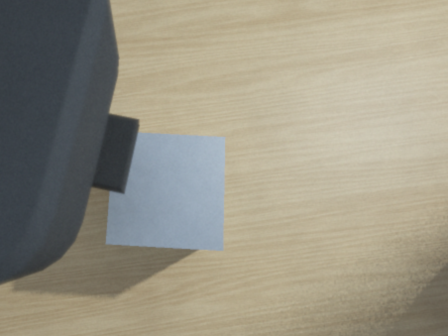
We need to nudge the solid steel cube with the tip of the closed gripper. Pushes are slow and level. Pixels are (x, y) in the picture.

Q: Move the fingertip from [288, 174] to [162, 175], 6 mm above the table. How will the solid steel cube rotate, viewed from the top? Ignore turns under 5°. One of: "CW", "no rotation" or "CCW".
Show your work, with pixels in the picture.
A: In the picture, it goes mostly left.
The center of mass is at [164, 195]. Projected to the push's height, it's at [162, 199].
The push's line passes above the center of mass.
Pushing left, above the center of mass, turns it counterclockwise.
Answer: CCW
